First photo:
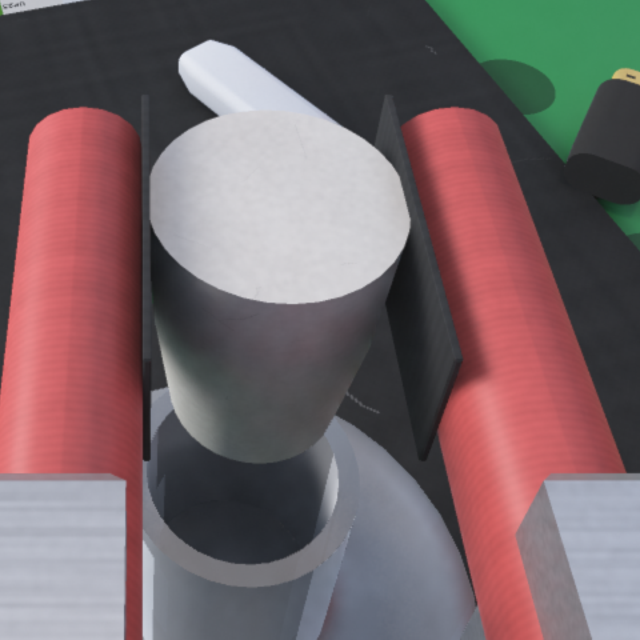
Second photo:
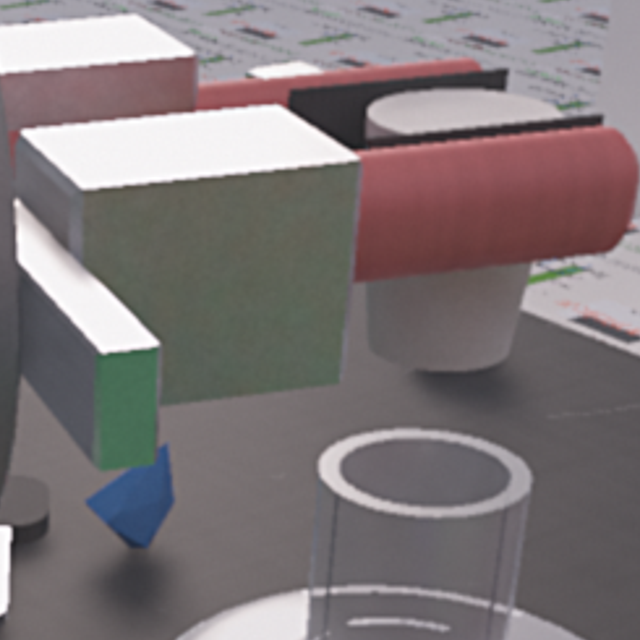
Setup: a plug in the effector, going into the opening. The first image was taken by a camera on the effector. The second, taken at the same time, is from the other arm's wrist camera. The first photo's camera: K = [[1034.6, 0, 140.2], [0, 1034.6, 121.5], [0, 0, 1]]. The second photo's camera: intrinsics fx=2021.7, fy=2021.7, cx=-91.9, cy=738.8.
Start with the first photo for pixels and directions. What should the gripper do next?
It's lined up and straight, so push it straight in.
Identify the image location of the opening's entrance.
(242, 469)
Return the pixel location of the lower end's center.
(252, 386)
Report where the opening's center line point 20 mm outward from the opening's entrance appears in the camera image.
(255, 367)
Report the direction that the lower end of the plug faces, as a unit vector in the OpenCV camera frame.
[0.00, 0.73, 0.68]
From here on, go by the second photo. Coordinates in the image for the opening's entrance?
(424, 471)
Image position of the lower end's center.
(437, 345)
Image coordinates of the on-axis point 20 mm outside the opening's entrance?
(441, 319)
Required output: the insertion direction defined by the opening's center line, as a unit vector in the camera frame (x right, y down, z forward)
[0.03, 0.85, 0.53]
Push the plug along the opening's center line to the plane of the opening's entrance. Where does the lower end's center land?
(423, 471)
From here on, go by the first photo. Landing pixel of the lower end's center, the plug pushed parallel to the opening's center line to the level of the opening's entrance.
(241, 470)
